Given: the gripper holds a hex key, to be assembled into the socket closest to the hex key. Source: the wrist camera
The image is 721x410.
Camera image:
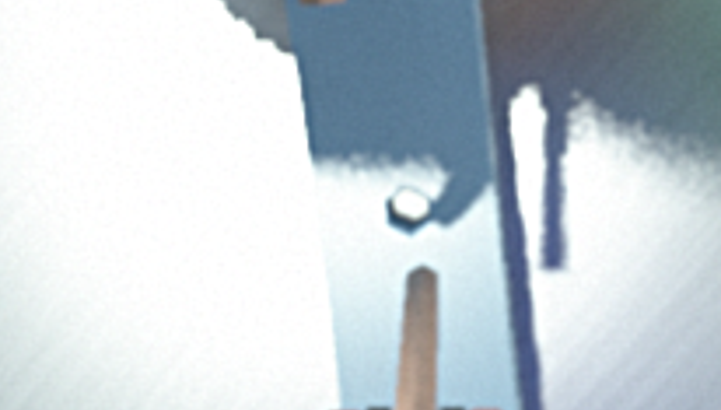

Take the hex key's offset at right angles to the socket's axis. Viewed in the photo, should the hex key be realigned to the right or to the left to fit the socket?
Left
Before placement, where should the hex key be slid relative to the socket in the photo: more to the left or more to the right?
It should be slid more to the left.
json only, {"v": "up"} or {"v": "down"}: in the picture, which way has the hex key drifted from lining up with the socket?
{"v": "down"}
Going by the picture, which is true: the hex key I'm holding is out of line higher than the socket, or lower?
lower
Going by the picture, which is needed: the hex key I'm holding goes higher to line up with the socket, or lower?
higher
